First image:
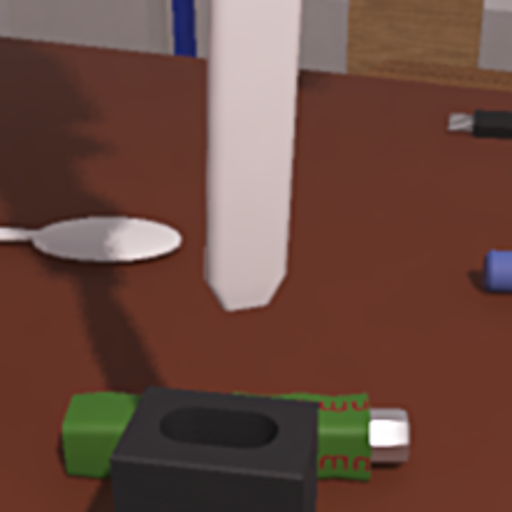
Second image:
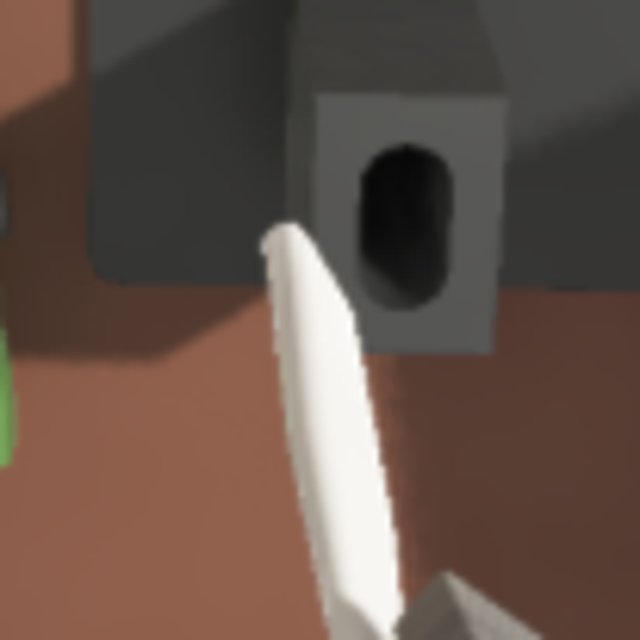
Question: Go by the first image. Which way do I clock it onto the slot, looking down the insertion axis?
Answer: Clockwise
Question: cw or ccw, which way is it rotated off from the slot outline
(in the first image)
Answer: ccw
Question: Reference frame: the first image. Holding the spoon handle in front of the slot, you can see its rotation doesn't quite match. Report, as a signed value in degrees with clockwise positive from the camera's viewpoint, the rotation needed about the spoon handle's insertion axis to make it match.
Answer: +31 degrees
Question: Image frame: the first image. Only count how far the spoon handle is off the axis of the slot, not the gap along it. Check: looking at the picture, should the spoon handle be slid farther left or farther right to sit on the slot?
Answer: Farther left
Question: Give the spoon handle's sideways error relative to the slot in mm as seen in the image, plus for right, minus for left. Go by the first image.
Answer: +3.6 mm
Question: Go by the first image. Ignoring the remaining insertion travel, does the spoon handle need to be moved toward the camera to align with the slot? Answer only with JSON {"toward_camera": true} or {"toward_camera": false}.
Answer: {"toward_camera": true}
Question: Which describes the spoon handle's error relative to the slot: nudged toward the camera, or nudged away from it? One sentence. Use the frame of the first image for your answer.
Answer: It's nudged away from the camera.
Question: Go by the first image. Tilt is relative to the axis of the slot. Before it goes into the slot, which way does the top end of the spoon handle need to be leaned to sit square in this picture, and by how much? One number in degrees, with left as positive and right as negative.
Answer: 3°
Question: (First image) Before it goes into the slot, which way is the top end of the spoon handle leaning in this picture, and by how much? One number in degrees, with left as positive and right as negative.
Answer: -3°
